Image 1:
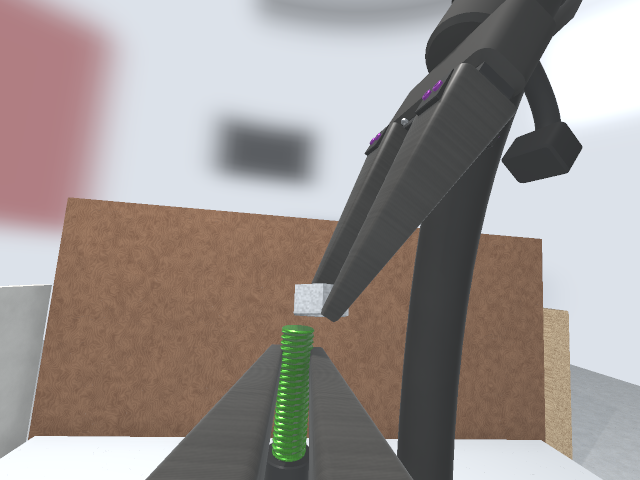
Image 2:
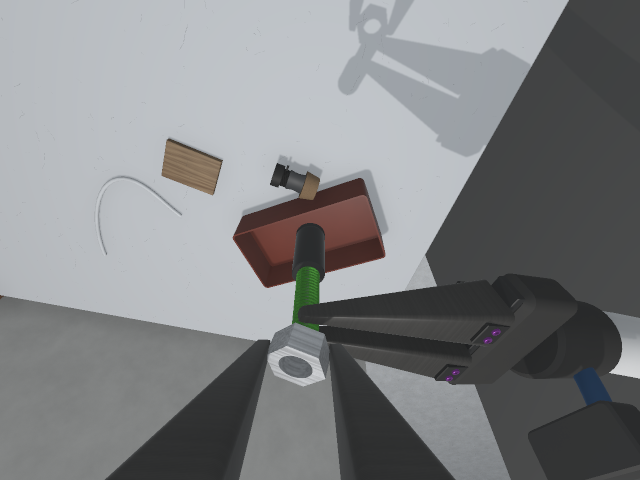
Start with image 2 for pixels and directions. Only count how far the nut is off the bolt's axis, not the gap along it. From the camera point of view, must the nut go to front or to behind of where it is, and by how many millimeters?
To behind, 10.6 mm
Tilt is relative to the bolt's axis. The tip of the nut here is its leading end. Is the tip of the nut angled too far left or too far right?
Too far right
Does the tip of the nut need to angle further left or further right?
Further left
